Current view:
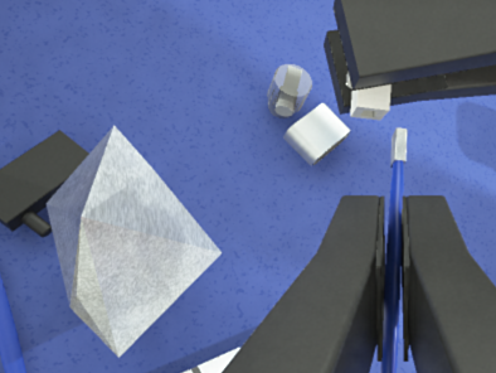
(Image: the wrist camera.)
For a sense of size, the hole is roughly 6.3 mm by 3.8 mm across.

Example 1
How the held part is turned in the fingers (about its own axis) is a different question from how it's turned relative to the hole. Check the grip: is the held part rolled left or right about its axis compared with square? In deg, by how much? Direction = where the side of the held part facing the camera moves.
Can't tell exactly from this view: probably between 7° right and 36° right. A closer look or another angle would help.
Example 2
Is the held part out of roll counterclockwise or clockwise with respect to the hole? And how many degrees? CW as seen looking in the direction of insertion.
Can't tell exactly from this view: probably between 7° clockwise and 22° counterclockwise. A closer look or another angle would help.
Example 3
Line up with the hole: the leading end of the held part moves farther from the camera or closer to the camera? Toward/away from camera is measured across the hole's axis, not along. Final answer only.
Closer
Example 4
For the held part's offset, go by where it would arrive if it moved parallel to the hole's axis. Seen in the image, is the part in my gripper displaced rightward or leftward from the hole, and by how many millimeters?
Rightward, 8 mm
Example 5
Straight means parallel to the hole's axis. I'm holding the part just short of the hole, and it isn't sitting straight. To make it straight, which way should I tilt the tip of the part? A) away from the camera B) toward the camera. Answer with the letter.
B
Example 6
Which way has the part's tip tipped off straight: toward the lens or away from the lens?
Away from the lens, by 16°.
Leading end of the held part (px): [399, 132]
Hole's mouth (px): [369, 113]
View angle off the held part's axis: 61°
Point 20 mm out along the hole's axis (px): [364, 190]
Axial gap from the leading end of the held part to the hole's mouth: 0.004 m
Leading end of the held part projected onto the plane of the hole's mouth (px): [400, 118]
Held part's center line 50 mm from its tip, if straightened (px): [388, 327]
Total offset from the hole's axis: 0.009 m
